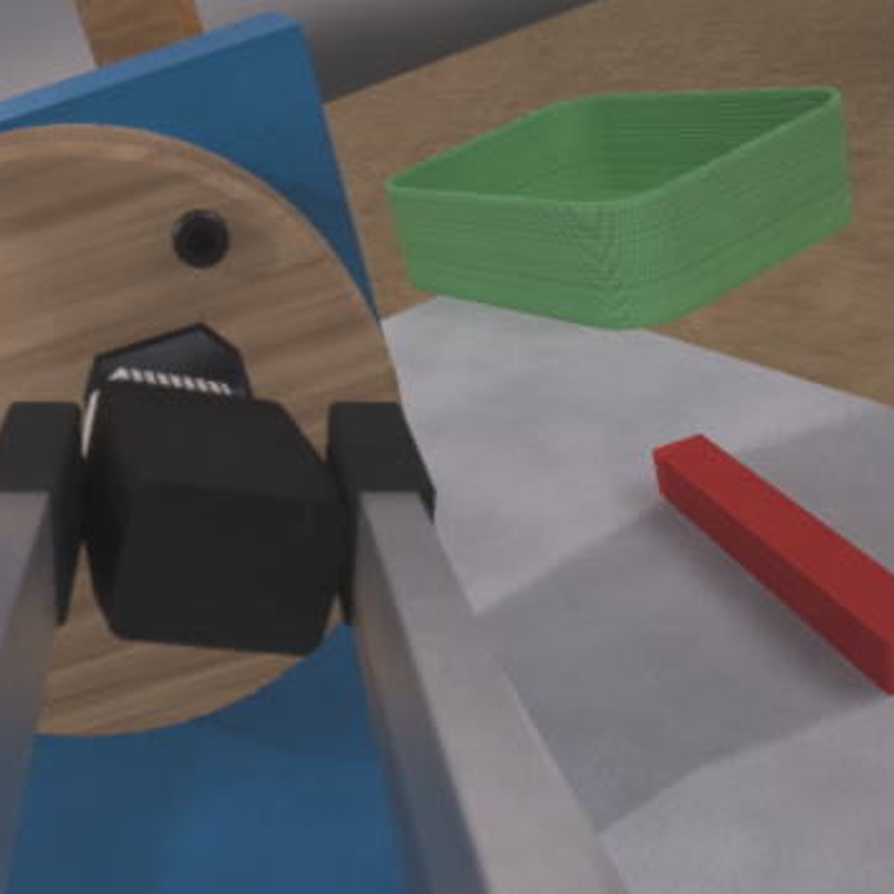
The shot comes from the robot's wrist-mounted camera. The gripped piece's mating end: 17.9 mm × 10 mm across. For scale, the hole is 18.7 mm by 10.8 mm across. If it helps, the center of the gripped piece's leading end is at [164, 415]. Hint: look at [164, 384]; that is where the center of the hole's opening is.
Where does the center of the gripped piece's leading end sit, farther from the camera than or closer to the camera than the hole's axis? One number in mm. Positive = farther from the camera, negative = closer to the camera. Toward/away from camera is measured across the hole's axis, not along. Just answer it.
-0.3

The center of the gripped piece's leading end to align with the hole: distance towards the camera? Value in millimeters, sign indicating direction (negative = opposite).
-0.3

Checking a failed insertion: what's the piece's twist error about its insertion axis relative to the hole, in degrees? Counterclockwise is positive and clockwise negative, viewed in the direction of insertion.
-30°

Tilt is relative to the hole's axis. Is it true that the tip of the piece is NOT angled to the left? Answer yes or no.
no

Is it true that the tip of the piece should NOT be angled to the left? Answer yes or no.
yes

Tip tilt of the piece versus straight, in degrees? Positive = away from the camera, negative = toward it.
+2°

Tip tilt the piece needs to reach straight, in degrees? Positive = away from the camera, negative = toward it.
-2°

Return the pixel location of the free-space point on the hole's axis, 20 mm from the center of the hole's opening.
[166, 449]

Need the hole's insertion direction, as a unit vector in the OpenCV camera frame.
[-0.05, -0.36, 0.93]

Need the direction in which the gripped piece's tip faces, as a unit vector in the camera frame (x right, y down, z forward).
[-0.18, -0.32, 0.93]

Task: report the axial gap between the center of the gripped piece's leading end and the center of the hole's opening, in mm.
11.0 mm

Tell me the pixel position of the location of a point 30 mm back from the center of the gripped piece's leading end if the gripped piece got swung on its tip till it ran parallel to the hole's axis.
[168, 540]

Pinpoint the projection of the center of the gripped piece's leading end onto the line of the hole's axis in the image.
[165, 417]

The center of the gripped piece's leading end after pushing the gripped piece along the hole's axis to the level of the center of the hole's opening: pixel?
[163, 382]
